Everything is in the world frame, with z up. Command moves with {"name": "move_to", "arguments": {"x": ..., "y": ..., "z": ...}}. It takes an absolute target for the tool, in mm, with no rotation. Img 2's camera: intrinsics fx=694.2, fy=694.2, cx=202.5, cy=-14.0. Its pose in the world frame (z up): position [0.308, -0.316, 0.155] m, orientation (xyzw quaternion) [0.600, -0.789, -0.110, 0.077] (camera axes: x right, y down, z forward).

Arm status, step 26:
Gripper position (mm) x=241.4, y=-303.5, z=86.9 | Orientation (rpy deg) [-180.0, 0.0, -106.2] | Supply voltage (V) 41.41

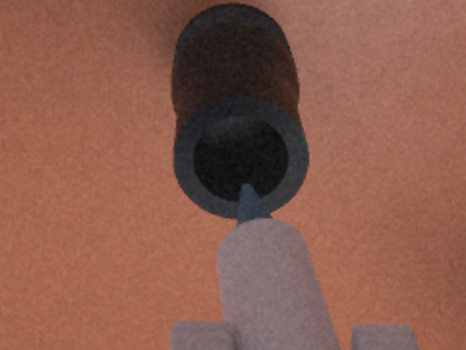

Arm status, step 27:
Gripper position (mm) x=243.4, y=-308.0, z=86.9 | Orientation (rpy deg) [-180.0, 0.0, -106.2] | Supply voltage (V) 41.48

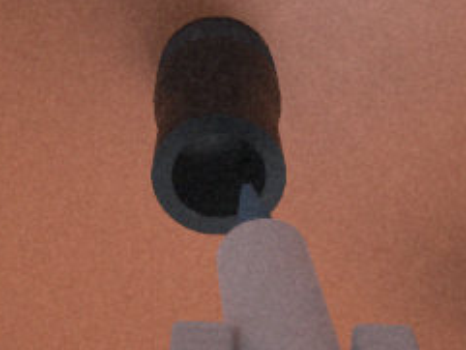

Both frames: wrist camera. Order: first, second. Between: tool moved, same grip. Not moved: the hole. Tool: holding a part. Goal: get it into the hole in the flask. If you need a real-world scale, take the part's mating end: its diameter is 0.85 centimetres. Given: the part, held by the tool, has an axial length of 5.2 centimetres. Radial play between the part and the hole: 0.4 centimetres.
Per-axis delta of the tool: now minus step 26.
x=2.0, y=-4.5, z=0.0

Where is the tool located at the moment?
x=243.4, y=-308.0, z=86.9

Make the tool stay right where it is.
{"name": "move_to", "arguments": {"x": 243.4, "y": -308.0, "z": 86.9}}
